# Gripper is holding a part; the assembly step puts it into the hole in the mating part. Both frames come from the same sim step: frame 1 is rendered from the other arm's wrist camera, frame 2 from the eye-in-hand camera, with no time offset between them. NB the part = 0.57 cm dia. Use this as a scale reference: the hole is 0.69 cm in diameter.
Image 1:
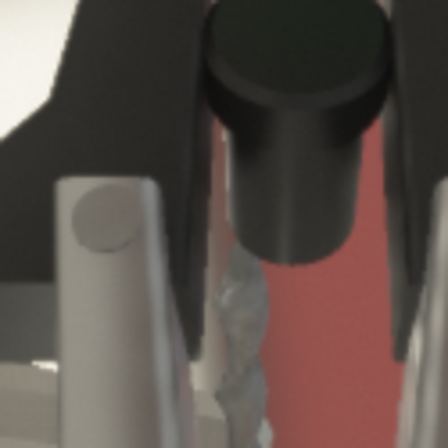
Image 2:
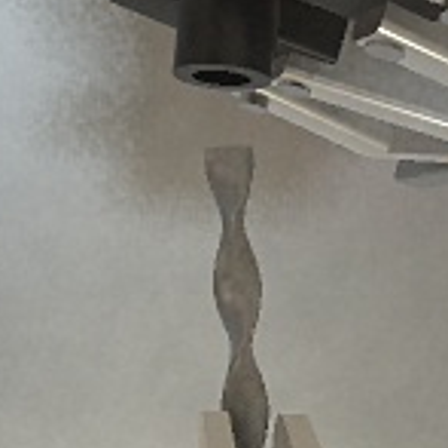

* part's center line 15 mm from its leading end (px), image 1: (240, 359)
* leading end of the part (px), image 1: (240, 259)
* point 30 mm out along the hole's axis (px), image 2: (195, 338)
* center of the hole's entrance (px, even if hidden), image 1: (291, 209)
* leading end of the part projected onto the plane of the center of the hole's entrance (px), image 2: (236, 69)
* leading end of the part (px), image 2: (228, 147)
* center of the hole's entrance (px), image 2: (221, 78)
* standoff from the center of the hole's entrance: 8.3 mm
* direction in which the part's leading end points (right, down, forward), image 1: [0.03, -0.82, -0.58]
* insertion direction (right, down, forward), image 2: [0.10, -0.98, -0.16]
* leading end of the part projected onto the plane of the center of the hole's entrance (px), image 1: (239, 209)
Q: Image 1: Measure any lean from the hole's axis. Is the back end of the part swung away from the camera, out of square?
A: No
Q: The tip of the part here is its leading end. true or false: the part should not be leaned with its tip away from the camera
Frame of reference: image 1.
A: true
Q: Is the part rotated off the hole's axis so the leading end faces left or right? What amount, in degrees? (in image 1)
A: 1° right
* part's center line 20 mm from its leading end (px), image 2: (239, 326)
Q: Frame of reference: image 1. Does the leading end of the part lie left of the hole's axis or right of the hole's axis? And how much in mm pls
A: 4.8 mm left
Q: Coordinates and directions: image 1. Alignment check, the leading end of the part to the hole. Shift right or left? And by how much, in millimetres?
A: 4.8 mm right
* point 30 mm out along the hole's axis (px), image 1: (286, 366)
